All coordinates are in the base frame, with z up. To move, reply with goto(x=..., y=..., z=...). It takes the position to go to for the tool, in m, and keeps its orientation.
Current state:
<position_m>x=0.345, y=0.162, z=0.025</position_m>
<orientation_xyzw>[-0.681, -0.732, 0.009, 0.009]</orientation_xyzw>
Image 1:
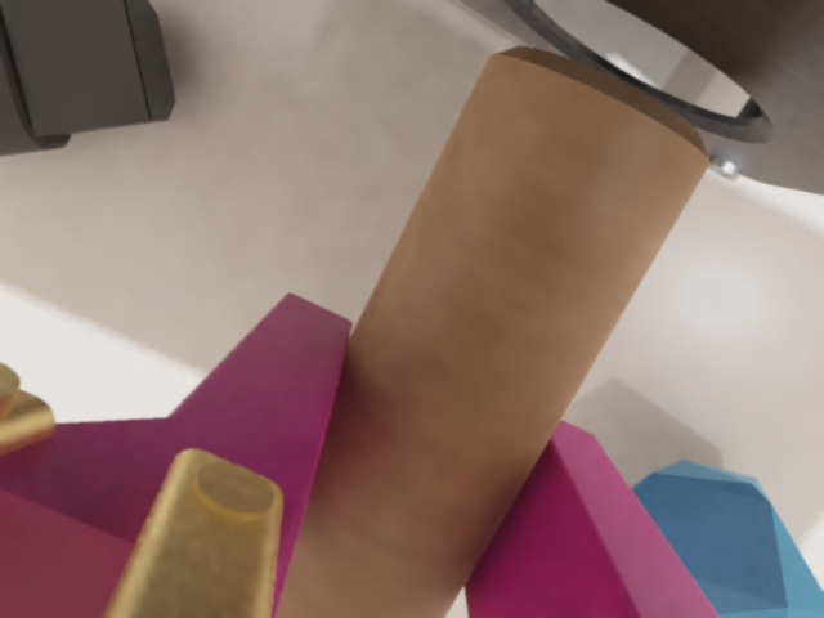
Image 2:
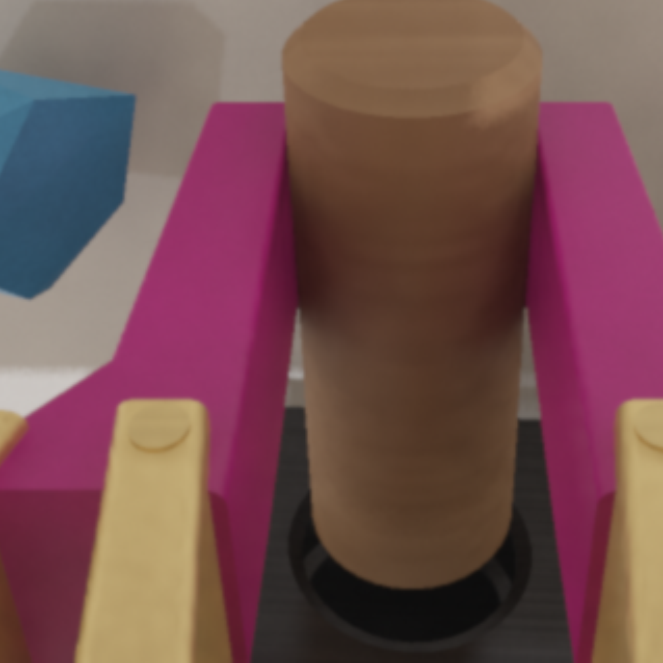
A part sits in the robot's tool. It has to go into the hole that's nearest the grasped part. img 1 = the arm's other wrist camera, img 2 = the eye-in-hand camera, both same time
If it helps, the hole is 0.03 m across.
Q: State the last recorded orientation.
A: [-0.681, -0.732, 0.009, 0.009]
